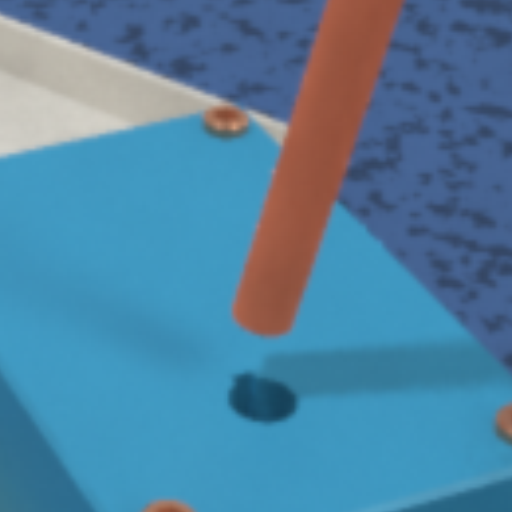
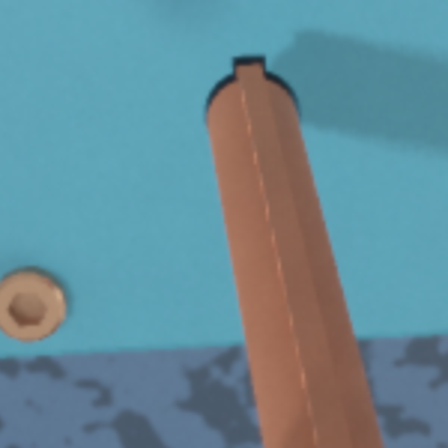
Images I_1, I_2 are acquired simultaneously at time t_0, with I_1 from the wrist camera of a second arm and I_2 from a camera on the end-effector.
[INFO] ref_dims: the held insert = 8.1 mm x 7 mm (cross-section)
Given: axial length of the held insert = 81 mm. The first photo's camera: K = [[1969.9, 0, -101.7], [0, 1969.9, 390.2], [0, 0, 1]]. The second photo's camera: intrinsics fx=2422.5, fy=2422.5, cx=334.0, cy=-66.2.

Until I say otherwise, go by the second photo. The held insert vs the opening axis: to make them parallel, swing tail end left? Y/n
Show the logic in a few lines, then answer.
Tip at (251, 118)
30 mm back along its center line: (291, 301)
If it were straight, that would be at (235, 269)
The difference has a component of 59.2 px right
At about 15.0 px/mm, that's 59.2 / 15.0 = 3.9 mm
Its tail end leans asin(3.9 / 30) = 7° that way, so its tip points left
=> yes

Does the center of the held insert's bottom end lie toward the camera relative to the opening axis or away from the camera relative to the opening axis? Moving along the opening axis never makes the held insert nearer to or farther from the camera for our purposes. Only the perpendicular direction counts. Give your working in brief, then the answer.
The second photo: tip at (251, 118), opening at (252, 114)
The first photo: tip at (261, 318), opening at (262, 400)
Let g be the gap along the axis, d the offset away from the second photo's camera, and s the offset to the right in the second photo
s ≈ 0.0 mm
In the second photo it looks 0.3 mm out along the axis: 0.34 g + 0.94 d = 0.3
In the first photo it looks 9.1 mm out along the axis: 0.78 g - 0.57 d + 0.26 s = 9.1
Solving: g = 9.4 mm, d = -3.1 mm
=> toward

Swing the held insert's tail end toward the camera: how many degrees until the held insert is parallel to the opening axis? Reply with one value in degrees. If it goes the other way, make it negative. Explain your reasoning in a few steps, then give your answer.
Tip at (251, 118)
30 mm back along its center line: (291, 301)
If it were straight, that would be at (235, 269)
The difference has a component of 27.8 px away from the camera
At about 13.9 px/mm, that's 27.8 / 13.9 = 2.0 mm
Its tail end leans asin(2.0 / 30) = 4° that way, so its tip points toward the camera
=> 4
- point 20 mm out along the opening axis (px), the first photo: (282, 256)
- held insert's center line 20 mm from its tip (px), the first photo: (309, 172)
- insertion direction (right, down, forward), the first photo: [0.01, 0.78, 0.63]
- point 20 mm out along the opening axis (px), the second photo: (243, 204)
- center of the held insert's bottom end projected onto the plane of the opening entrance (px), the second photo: (255, 79)
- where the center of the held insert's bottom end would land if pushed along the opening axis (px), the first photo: (253, 383)

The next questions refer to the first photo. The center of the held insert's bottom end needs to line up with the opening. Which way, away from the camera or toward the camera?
toward

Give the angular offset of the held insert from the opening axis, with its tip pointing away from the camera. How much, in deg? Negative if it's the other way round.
0
